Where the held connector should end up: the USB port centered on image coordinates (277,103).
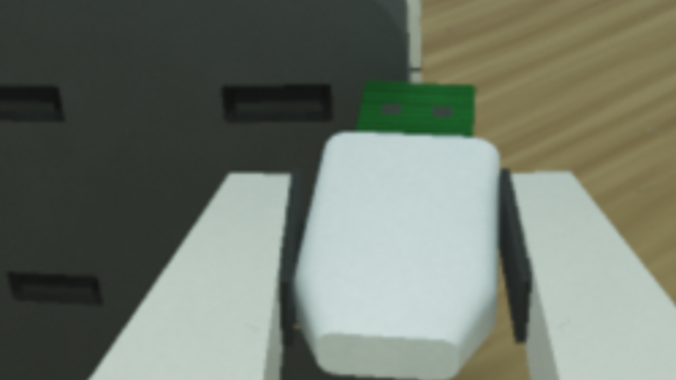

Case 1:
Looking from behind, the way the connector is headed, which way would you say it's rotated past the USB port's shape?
Clockwise.
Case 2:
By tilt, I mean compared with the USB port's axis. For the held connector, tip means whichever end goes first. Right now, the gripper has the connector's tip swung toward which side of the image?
Right
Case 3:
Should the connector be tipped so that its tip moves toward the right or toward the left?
Its tip should move toward the left.
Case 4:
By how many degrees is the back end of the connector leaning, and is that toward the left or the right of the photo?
4°, toward the left.
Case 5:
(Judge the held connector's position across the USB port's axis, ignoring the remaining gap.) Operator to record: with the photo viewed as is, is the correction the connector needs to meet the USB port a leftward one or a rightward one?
Leftward
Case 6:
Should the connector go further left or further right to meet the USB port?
left
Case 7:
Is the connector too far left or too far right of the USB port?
right
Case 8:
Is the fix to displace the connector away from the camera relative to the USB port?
Yes
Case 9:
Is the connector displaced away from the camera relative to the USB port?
No
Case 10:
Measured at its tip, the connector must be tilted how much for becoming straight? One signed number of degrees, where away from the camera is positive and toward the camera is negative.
+4°
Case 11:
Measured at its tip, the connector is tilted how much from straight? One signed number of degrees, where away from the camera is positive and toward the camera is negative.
-4°
